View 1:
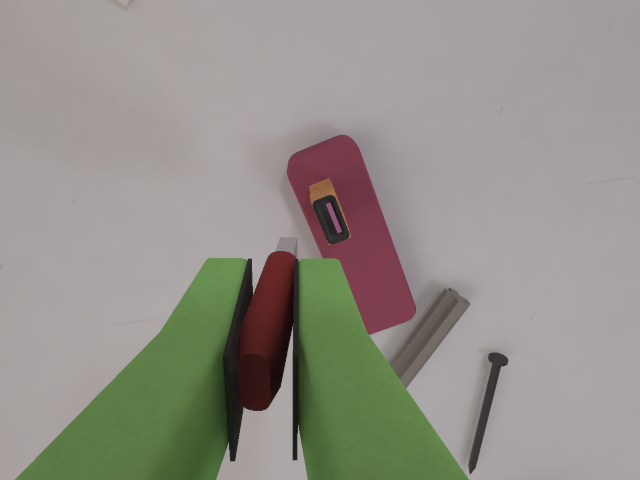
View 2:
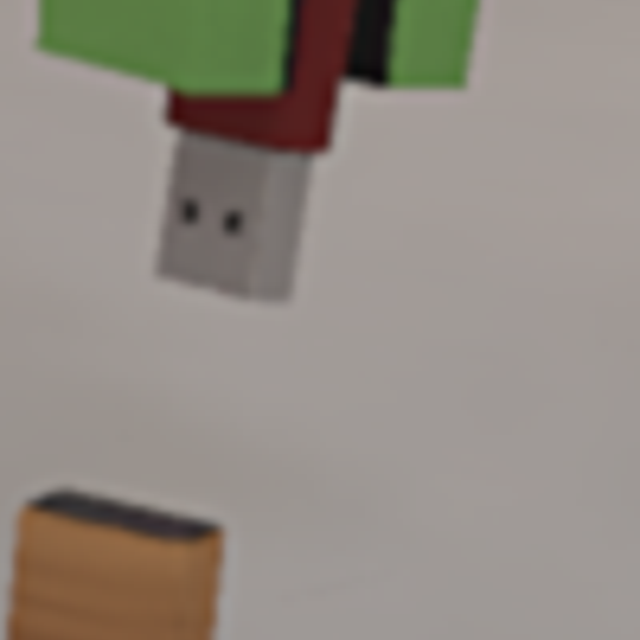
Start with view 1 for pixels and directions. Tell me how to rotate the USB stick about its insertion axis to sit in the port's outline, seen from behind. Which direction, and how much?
Counterclockwise, 23 degrees
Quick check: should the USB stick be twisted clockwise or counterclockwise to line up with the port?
counterclockwise
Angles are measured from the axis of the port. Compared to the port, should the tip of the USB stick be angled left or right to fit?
Left.
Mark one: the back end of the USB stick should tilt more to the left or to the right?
right
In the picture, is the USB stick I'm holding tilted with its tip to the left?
No
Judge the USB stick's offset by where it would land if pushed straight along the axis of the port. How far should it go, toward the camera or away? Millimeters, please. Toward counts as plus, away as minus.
+3.9 mm
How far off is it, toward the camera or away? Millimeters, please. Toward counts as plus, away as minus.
-3.9 mm
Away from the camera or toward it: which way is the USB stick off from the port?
away
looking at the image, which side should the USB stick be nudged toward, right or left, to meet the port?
right
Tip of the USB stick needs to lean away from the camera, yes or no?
Yes
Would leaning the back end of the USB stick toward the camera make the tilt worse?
No
